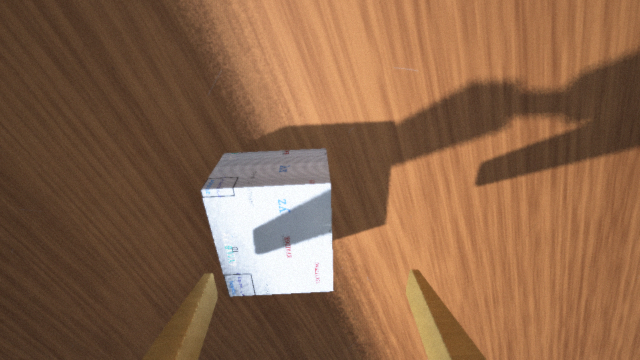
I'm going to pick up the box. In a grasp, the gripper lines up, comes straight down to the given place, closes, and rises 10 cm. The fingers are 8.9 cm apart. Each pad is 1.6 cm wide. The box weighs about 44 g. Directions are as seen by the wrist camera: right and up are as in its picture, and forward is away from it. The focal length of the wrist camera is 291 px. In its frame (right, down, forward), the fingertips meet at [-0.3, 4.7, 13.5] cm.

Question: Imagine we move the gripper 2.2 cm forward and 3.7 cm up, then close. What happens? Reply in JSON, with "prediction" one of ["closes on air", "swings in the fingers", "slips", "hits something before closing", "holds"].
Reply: {"prediction": "hits something before closing"}

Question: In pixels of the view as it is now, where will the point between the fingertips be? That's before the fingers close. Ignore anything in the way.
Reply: [313, 199]

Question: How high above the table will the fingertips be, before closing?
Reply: 2.5 cm

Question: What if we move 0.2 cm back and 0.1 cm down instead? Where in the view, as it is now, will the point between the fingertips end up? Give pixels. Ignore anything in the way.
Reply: [312, 284]

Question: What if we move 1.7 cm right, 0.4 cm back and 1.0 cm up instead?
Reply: [351, 263]

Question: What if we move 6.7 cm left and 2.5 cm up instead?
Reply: [168, 228]

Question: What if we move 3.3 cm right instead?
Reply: [383, 281]
